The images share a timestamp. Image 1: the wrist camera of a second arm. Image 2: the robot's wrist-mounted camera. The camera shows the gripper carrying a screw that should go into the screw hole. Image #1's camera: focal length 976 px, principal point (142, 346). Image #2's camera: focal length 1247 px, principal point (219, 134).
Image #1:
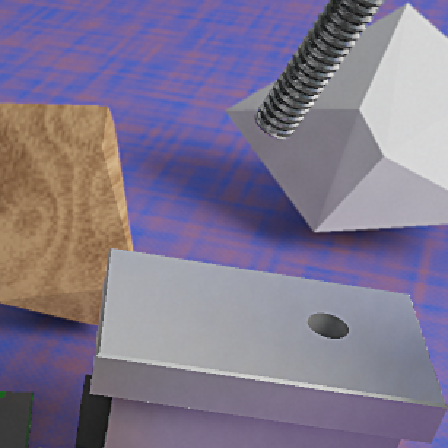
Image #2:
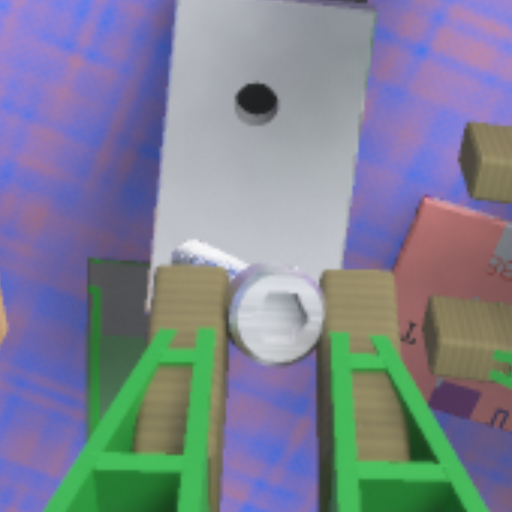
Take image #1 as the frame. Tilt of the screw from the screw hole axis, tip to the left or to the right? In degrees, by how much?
left, 18°
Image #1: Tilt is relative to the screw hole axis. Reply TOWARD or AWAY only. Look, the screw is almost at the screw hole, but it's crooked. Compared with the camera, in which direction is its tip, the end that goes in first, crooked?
AWAY
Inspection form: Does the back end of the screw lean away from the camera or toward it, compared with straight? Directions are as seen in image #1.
The back end leans 10° toward the camera.
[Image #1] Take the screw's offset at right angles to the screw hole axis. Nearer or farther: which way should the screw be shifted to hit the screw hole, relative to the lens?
Nearer
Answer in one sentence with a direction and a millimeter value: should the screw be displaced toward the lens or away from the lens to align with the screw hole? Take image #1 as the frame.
It should be displaced 2.1 mm toward the lens.
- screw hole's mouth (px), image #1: (328, 325)
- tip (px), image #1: (272, 125)
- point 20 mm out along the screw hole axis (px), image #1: (367, 209)
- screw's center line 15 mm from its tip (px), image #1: (331, 38)
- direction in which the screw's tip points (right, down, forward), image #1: [-0.39, 0.56, 0.73]
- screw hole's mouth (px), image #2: (256, 104)
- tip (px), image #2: (192, 263)
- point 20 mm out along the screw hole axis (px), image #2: (252, 140)
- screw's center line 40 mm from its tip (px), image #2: (273, 313)
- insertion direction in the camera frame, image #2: [0.05, -0.25, 0.97]
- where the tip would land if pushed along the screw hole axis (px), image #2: (205, 197)
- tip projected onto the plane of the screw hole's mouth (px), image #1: (230, 289)
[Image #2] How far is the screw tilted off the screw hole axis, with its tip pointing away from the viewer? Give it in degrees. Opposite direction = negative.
16
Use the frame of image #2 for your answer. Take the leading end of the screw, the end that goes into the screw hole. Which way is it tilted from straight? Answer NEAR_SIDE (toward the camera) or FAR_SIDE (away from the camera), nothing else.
FAR_SIDE
